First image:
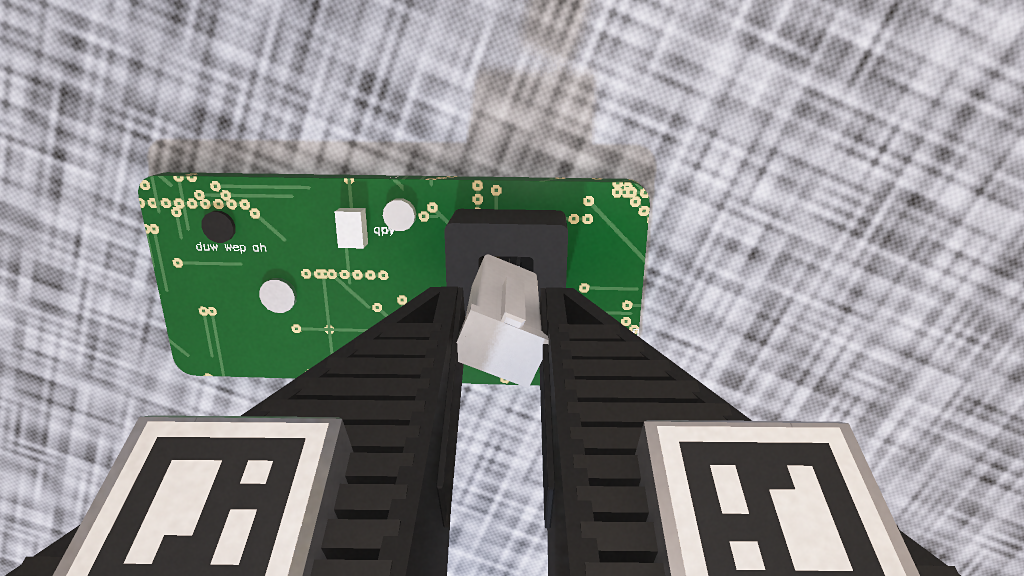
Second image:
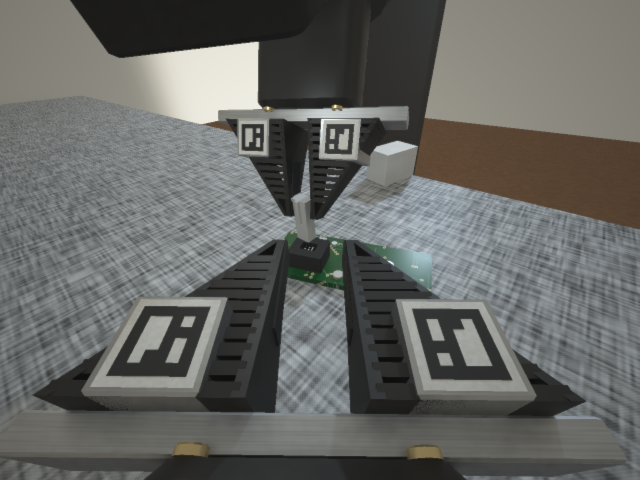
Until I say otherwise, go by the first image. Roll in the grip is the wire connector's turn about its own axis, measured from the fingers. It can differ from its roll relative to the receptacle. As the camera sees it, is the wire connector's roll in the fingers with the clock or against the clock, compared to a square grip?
with the clock
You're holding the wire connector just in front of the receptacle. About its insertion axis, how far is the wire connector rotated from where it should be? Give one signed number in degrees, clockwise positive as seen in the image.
+23°
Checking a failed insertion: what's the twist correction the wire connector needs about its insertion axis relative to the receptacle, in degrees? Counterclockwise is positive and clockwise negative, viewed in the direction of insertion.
23°
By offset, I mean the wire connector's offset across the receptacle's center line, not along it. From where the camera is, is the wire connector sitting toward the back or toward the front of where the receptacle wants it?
front
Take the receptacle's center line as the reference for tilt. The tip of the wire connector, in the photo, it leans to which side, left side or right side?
left
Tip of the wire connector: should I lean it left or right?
Right.
